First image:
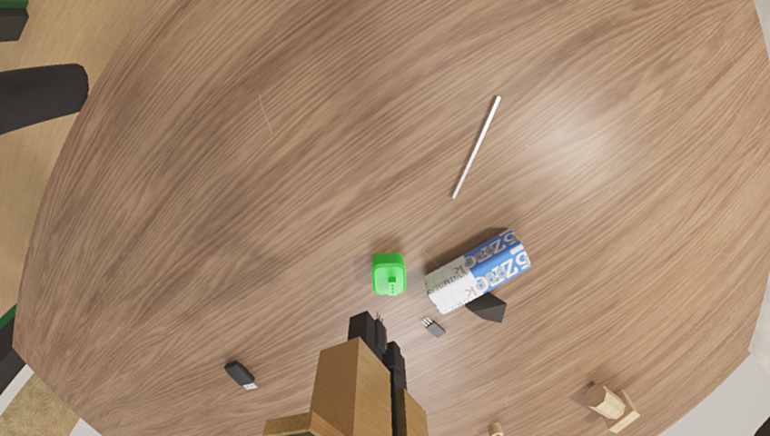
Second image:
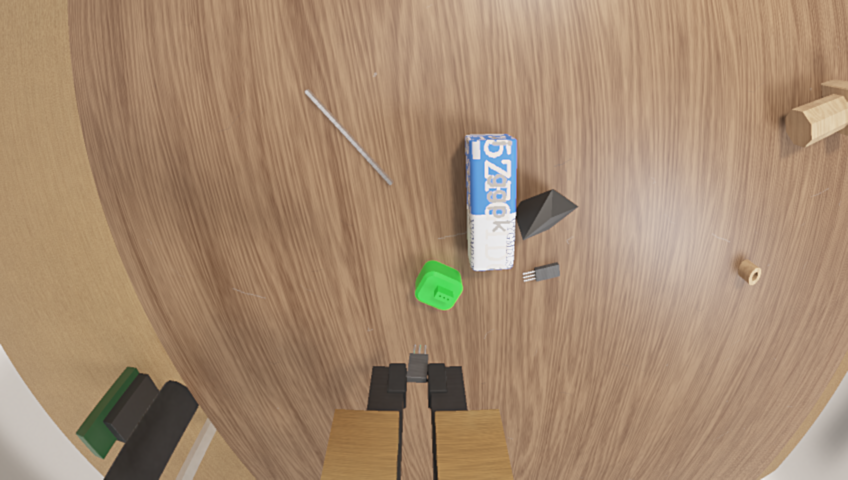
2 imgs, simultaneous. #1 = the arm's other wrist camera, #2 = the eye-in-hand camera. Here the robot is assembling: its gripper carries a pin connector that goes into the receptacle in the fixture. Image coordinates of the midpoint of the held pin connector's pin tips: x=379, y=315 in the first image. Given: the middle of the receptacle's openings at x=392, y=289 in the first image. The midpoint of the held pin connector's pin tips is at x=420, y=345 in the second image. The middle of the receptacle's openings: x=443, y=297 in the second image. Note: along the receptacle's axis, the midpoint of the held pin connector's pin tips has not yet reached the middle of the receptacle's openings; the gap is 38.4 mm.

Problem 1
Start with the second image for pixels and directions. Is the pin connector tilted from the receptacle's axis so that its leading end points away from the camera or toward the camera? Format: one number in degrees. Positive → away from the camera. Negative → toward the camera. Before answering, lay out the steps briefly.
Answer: If it were straight, the pin connector would be seen about 41° from end-on
It's seen about 40° from end-on
Its back end leans 41 - 40 = 1° toward the camera, so its leading end points away from the camera
Answer: +1

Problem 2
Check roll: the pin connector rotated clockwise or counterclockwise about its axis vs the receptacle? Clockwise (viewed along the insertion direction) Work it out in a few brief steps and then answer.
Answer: Across its leading end, its midline runs from x=413, y=345 to x=426, y=345
Matched to the receptacle, that would run from x=414, y=343 to x=425, y=347
So it's rolled about 26° counterclockwise
Answer: Counterclockwise

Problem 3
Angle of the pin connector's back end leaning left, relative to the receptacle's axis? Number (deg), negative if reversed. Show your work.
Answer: Leading end at x=420, y=345
20 mm back along its center line: x=417, y=374
If it were straight, that would be at x=419, y=374
The difference has a component of 1.9 px left
At about 2.3 px/mm, that's 1.9 / 2.3 = 0.8 mm
Its back end leans asin(0.8 / 20) = 2° that way, so its leading end points right
Answer: +2

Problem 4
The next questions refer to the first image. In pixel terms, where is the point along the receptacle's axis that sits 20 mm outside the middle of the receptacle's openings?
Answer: x=393, y=308

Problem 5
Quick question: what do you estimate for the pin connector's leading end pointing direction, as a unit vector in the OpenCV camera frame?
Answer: [0.00, -0.35, 0.94]

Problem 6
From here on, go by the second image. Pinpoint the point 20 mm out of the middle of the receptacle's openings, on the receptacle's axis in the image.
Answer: x=445, y=318

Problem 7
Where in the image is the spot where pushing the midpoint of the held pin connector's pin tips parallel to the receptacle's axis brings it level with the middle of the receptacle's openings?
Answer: x=421, y=301

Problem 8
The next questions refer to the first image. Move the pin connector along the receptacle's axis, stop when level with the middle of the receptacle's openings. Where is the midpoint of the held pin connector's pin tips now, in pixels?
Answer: x=379, y=276
